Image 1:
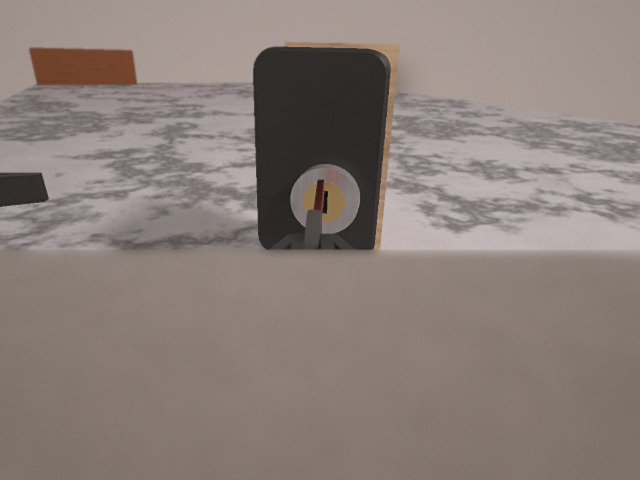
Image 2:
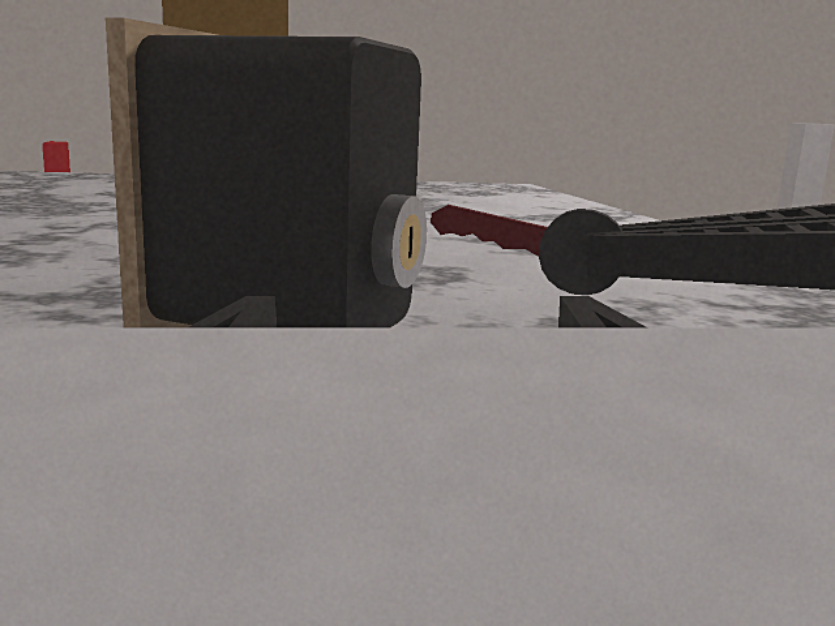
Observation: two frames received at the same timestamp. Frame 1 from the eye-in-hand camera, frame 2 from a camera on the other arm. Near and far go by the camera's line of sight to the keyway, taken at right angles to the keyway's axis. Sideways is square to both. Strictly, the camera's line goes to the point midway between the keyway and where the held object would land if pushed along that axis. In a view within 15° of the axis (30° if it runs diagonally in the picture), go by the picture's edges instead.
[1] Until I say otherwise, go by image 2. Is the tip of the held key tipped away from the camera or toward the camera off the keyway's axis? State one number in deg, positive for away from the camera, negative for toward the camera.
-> -8

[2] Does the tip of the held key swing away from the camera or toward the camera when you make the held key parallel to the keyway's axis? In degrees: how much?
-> away, 8°

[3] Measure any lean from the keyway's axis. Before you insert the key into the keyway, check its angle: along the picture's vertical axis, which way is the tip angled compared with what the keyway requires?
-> Up

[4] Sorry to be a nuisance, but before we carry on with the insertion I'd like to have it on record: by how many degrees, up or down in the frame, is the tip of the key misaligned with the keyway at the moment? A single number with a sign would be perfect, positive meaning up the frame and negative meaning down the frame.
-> +7°

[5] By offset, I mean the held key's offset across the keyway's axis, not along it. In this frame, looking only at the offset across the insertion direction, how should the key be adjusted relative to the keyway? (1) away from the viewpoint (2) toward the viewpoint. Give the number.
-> 1

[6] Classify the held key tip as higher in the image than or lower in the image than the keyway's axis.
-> higher

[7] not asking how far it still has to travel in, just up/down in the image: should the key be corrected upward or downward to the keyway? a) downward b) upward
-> a
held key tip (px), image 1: (321, 186)
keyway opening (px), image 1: (324, 202)
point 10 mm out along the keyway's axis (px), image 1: (319, 212)
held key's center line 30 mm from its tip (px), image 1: (315, 240)
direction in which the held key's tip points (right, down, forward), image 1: [0.07, -0.53, 0.84]
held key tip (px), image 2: (431, 217)
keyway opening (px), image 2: (410, 242)
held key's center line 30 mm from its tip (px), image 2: (560, 247)
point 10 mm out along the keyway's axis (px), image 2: (450, 246)
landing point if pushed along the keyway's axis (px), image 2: (411, 215)
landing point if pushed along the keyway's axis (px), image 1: (323, 182)

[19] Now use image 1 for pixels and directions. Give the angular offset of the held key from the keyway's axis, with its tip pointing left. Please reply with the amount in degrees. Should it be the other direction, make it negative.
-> 9

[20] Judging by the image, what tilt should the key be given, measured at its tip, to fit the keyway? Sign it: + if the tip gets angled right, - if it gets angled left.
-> 9°
